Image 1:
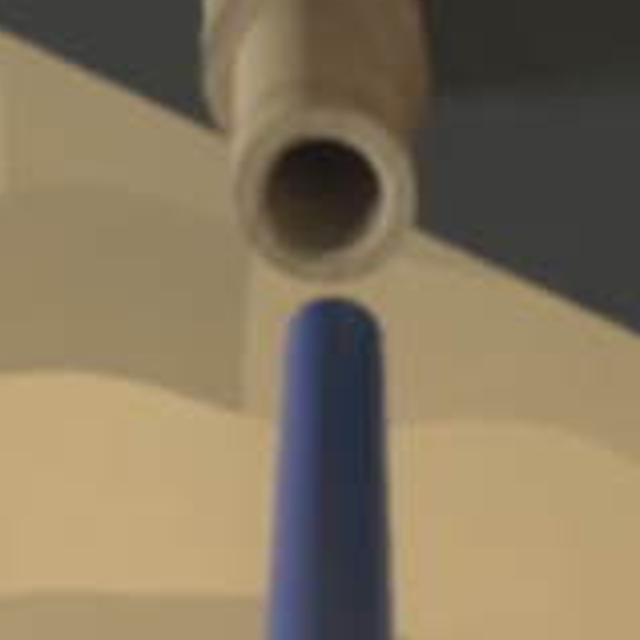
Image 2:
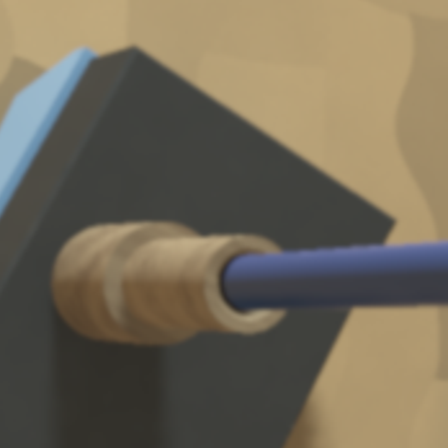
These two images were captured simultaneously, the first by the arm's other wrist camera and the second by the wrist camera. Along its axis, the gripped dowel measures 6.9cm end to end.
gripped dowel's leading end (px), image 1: (334, 344)
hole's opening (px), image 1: (325, 198)
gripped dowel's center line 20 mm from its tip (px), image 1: (332, 480)
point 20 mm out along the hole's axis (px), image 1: (334, 329)
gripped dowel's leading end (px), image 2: (249, 283)
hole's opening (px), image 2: (249, 284)
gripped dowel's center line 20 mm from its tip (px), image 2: (356, 278)
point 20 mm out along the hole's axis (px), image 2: (339, 285)
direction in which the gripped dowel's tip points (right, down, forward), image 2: [-0.62, 0.04, 0.78]
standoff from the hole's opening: 10.1 mm
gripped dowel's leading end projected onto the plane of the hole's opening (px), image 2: (207, 282)
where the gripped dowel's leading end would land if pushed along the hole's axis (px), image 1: (329, 278)
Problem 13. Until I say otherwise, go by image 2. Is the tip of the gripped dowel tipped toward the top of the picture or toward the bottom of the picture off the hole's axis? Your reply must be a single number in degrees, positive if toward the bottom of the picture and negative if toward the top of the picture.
1
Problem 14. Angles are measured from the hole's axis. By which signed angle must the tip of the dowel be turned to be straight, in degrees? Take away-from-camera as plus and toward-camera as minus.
+3°
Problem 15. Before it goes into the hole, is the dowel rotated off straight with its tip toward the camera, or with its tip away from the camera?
It's rotated with its tip toward the camera.
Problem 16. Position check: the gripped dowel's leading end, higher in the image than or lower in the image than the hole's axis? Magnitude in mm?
0.1 mm higher
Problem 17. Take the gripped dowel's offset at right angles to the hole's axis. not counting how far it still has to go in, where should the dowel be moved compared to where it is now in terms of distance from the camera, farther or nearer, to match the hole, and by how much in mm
farther, 4.6 mm
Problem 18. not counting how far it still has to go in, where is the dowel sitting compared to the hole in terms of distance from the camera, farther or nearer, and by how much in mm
nearer, 4.6 mm
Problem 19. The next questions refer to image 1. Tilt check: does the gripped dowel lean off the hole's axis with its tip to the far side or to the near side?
far side
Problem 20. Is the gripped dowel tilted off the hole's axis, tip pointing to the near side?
no
